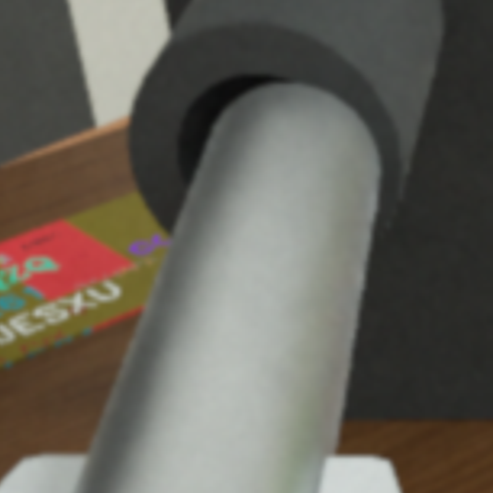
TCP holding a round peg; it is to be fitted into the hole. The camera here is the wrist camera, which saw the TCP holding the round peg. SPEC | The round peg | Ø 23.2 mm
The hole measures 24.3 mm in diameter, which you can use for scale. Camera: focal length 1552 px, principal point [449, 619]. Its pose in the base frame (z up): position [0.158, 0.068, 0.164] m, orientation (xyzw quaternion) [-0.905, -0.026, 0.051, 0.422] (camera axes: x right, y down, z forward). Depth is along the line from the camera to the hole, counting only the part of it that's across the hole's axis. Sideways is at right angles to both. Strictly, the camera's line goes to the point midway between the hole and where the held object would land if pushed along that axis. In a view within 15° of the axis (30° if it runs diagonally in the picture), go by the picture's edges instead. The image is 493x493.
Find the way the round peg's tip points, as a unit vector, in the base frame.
[-0.06, 1.00, -0.01]
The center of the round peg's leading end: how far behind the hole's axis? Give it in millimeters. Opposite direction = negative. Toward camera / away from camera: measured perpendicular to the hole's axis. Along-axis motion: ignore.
-2.1
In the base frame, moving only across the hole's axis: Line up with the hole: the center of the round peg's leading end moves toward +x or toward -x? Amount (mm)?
4.3 mm -x
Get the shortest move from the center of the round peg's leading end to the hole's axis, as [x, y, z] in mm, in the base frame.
[-4.3, 0.0, 0.0]
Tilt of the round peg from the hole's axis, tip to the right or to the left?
Left
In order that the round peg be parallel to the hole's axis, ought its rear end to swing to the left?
Yes
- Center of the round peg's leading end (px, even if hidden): [295, 163]
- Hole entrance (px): [264, 161]
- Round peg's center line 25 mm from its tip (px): [272, 245]
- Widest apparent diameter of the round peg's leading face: 144 px
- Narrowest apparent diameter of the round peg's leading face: 132 px
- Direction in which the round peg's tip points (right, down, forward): [0.03, -0.63, 0.77]
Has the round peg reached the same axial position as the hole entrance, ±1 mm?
Yes
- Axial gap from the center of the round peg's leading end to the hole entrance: 0.7 mm
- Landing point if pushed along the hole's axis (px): [296, 160]
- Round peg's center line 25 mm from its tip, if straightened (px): [261, 248]
